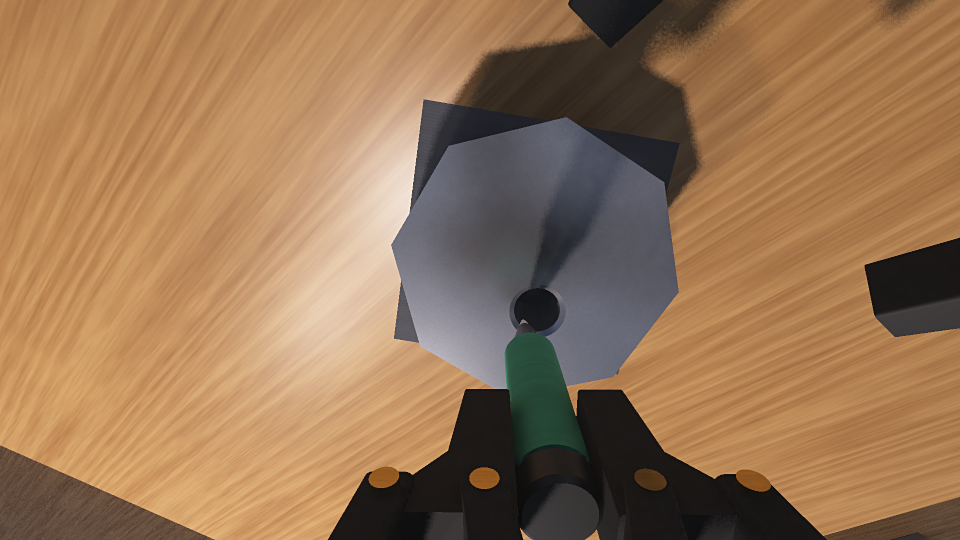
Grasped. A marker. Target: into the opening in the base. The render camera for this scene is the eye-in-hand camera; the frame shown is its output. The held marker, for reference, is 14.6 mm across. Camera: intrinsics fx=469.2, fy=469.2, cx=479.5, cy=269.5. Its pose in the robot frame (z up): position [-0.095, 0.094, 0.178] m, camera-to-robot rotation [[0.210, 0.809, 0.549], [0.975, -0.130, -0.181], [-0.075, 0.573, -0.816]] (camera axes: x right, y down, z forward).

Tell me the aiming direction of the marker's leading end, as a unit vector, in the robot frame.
[0.32, -0.12, -0.94]
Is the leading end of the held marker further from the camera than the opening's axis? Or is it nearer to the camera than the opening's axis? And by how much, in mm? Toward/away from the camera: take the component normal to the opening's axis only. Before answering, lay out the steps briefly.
Leading end at (523, 321), opening at (537, 311)
Gap along the axis ≈ 1.6 mm
Pushed straight in, it lands at (522, 319)
Its miss has a component of 4.7 px further from the camera
Scale that way ≈ 2.74 px/mm
Offset = 4.7 / 2.74 = 1.7 mm
So: further, 1.7 mm
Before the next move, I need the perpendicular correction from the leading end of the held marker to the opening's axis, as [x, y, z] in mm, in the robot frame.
[-1.8, 5.3, -1.3]
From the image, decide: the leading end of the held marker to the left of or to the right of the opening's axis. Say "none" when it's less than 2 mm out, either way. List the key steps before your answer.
Leading end at (523, 321), opening at (537, 311)
Gap along the axis ≈ 1.6 mm
Pushed straight in, it lands at (522, 319)
Its miss has a component of 16.0 px to the left
Scale that way ≈ 2.93 px/mm
Offset = 16.0 / 2.93 = 5.5 mm
So: left
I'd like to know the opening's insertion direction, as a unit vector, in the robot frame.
[0.32, -0.12, -0.94]
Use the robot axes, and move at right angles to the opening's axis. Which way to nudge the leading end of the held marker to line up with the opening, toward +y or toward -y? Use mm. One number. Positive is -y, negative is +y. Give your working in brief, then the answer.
Move to the right ≈ 5.4 mm, along [-0.02, 0.99, -0.14]
Move further from the camera ≈ -1.7 mm, along [0.95, 0.07, 0.32]
y: 5.4 × 0.99 + -1.7 × 0.07 = 5.2 mm
So: -5.2
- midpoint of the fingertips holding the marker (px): (542, 419)
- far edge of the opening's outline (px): (542, 332)
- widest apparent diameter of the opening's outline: 47 px
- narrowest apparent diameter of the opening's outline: 43 px
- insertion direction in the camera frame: [0.02, -0.26, 0.97]
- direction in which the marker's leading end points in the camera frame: [0.02, -0.26, 0.96]
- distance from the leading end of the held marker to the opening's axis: 5.7 mm
